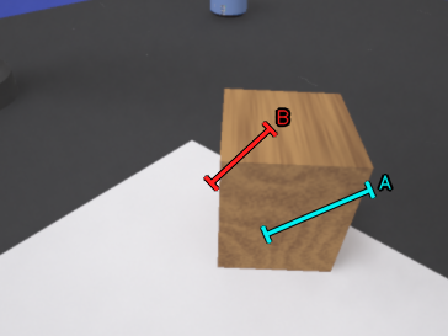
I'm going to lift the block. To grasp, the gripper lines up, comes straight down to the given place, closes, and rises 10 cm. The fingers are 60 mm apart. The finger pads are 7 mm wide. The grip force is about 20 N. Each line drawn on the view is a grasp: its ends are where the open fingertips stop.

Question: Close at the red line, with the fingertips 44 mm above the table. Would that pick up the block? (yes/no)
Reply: no
